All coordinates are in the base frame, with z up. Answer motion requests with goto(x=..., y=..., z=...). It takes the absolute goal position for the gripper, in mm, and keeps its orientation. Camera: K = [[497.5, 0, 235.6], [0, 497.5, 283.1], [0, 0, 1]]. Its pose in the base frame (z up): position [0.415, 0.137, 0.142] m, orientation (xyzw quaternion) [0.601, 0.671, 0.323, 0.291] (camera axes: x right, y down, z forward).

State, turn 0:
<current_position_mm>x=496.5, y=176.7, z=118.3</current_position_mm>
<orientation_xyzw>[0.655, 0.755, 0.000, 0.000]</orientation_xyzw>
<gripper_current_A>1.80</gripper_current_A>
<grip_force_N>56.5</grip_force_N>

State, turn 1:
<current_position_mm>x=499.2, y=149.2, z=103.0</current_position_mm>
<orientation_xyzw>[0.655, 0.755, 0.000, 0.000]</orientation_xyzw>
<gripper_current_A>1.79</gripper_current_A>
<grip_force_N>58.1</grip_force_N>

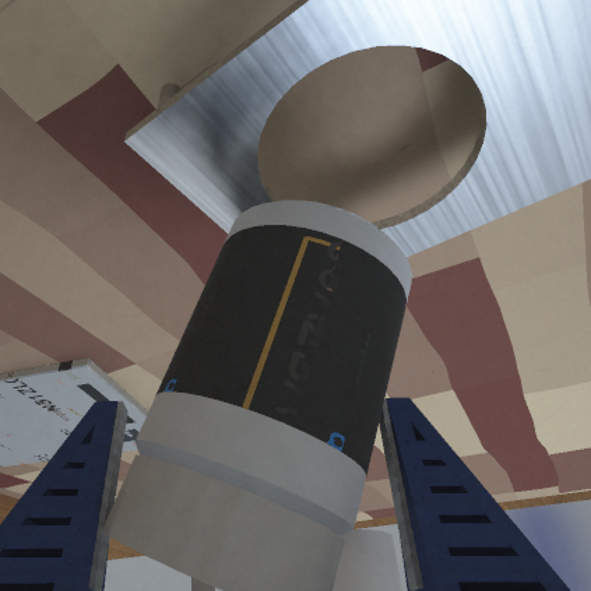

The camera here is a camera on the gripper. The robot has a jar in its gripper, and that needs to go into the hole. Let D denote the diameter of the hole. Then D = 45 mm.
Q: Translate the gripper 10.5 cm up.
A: goto(x=499.2, y=149.2, z=208.0)
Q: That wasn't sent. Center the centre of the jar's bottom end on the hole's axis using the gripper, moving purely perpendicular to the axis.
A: goto(x=481.5, y=156.3, z=103.0)
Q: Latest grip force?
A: 58.1 N
